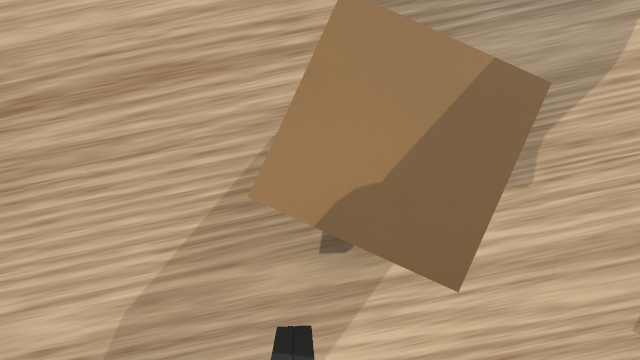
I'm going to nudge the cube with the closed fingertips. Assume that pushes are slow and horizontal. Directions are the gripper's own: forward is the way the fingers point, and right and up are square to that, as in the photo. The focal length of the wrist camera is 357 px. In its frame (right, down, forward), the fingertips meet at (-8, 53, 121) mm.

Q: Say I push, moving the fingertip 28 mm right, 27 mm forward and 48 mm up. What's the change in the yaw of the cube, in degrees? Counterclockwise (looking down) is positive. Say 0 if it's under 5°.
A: 0

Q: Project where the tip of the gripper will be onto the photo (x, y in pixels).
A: (369, 170)

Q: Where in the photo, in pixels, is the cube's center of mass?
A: (380, 150)

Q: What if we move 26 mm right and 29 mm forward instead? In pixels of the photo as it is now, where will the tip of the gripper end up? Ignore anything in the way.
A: (361, 272)

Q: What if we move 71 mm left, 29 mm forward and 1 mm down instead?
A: (124, 284)

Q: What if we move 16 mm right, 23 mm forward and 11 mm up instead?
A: (338, 264)
